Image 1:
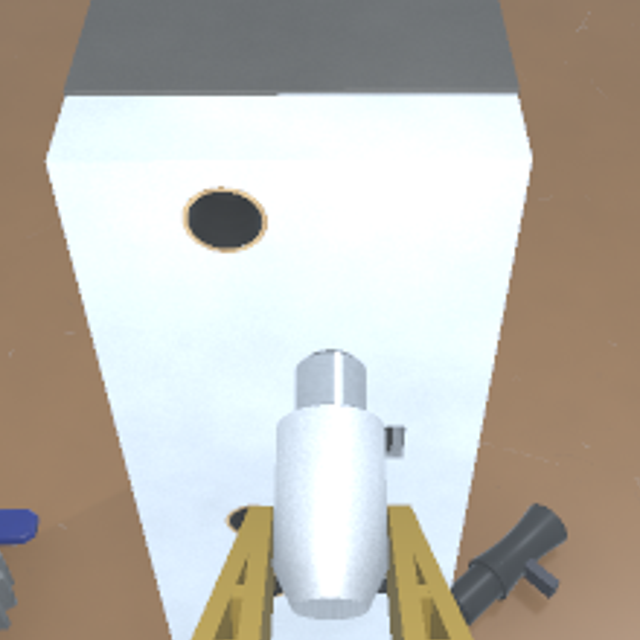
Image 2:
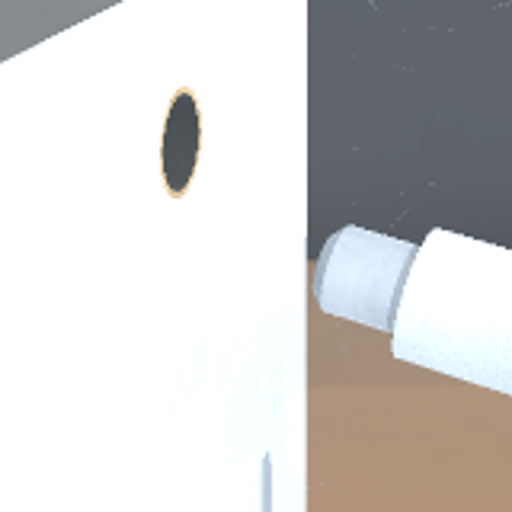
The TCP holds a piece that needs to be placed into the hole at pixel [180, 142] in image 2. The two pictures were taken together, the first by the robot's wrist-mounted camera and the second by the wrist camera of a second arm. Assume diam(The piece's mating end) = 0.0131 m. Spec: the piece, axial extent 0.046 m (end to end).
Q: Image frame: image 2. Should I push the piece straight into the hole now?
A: No. Tilt the piece's back end 11° up in the image and 3° closer to the camera, pivoting on its tip. Move the piece 15.0 mm up in the image and 25.1 mm closer to the camera. Then slide it straight in.
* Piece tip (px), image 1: (330, 361)
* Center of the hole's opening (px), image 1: (224, 220)
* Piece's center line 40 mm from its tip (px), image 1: (330, 570)
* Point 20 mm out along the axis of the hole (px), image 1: (216, 299)
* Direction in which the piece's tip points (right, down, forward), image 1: [0.01, -0.86, 0.51]
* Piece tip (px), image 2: (324, 264)
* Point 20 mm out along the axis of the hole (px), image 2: (321, 155)
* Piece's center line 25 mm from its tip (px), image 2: (491, 316)
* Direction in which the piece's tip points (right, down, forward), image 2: [-0.88, -0.29, 0.38]
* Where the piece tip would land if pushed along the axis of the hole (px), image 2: (231, 253)
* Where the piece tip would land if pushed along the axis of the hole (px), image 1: (330, 307)
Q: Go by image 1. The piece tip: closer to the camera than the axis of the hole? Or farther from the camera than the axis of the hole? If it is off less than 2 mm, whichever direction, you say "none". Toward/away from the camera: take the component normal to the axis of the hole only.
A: Farther
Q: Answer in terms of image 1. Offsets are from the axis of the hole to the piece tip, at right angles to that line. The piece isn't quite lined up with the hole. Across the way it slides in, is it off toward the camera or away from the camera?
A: away
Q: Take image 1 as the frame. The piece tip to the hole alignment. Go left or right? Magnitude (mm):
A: Left, 20.5 mm
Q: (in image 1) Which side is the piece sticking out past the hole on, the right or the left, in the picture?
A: right
